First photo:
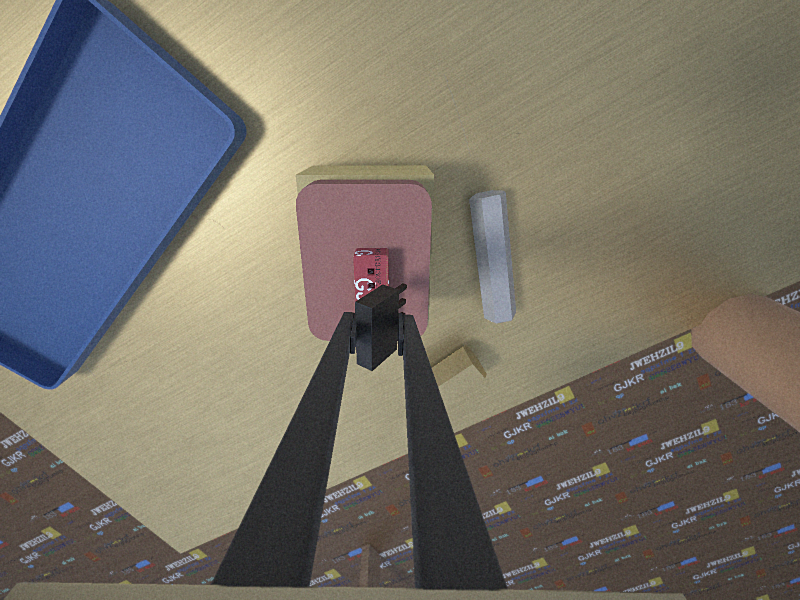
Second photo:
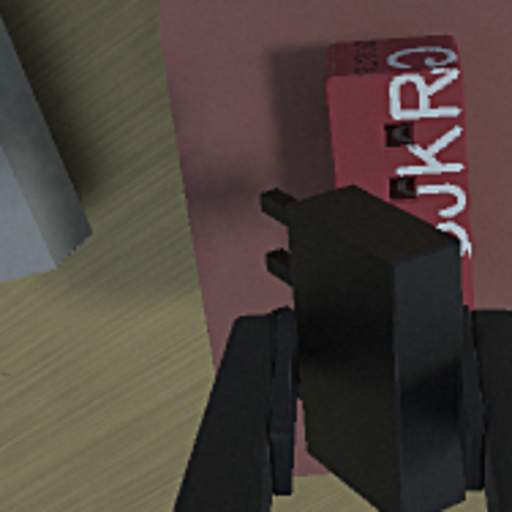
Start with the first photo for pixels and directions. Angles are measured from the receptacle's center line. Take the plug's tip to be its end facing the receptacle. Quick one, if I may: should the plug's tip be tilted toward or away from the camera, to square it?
Away

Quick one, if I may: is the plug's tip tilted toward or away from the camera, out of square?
Toward

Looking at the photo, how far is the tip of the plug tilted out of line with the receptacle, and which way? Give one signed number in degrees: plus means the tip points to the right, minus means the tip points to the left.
34°

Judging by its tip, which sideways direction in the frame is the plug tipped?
Right

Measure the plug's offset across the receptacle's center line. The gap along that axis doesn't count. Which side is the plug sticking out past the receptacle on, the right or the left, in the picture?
right

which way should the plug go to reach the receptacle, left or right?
left

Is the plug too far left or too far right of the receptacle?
right

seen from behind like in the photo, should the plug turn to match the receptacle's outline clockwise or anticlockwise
anticlockwise

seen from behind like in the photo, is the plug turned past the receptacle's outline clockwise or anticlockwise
clockwise
